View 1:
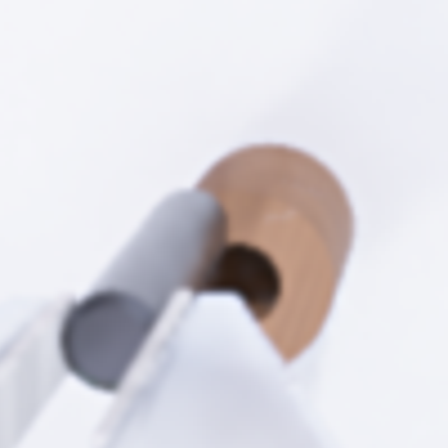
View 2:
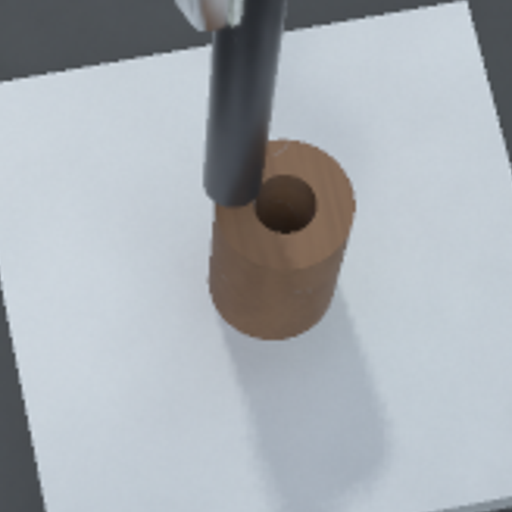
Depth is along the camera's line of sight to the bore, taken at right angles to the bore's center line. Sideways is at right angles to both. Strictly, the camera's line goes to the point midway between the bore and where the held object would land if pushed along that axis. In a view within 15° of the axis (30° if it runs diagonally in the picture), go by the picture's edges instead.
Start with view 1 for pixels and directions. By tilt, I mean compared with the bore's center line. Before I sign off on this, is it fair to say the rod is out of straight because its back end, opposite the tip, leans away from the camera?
No
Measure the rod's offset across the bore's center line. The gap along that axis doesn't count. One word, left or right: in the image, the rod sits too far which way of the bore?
left
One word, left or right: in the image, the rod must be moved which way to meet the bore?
right
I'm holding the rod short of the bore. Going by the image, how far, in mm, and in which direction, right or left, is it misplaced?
7 mm, left
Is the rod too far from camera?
No
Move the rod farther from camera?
Yes
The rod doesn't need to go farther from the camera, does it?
Yes, it does.
